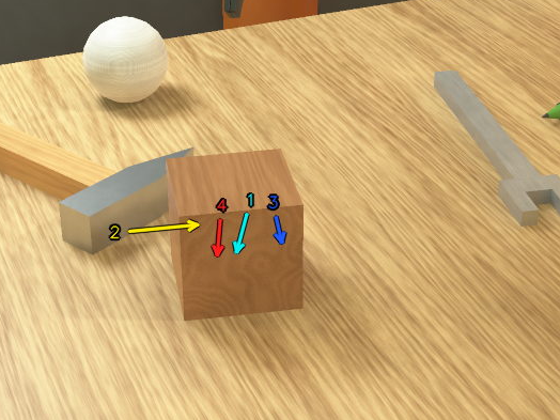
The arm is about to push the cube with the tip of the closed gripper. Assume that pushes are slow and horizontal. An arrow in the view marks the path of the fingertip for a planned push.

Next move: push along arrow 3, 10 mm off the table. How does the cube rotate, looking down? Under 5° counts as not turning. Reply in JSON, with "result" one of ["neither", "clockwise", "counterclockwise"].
{"result": "clockwise"}
